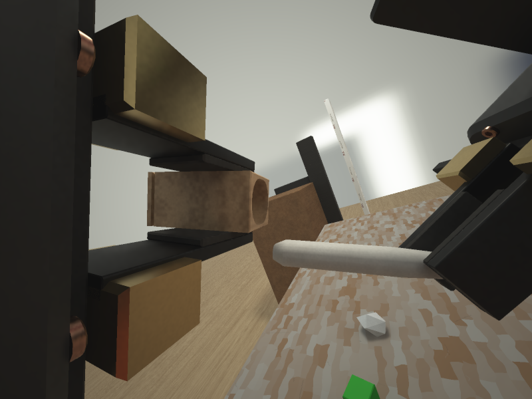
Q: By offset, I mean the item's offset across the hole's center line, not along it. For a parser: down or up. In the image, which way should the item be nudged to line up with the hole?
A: up
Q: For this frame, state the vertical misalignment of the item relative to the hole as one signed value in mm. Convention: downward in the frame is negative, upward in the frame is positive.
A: -18.2 mm
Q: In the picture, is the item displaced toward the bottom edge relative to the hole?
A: Yes
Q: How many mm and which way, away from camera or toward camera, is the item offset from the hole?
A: 7.4 mm away from the camera.
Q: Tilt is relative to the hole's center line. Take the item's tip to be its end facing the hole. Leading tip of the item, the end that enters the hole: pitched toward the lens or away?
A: Toward the lens
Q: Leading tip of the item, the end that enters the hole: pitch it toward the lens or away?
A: Away
